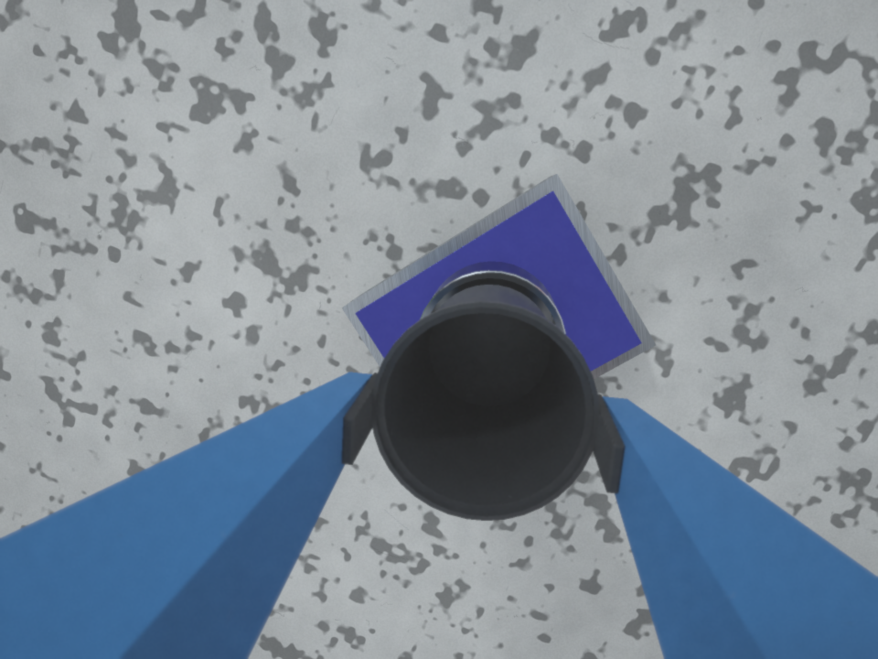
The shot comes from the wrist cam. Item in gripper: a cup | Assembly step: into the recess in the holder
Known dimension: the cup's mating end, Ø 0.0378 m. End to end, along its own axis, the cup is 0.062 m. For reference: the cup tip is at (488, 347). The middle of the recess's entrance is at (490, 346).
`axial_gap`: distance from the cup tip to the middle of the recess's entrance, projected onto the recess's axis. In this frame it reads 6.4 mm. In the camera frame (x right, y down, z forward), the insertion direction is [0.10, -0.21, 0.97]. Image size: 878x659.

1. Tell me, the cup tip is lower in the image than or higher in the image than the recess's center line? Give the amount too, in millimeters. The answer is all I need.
1 mm higher
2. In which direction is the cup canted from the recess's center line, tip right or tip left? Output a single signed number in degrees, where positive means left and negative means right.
0
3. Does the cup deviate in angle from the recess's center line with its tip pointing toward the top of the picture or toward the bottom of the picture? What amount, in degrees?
1° down
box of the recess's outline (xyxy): [422, 278, 558, 410]
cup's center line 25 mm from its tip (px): (487, 368)
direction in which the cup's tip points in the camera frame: [0.09, -0.19, 0.98]
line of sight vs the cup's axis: 13°
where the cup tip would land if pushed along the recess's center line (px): (489, 342)
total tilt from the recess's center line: 1°
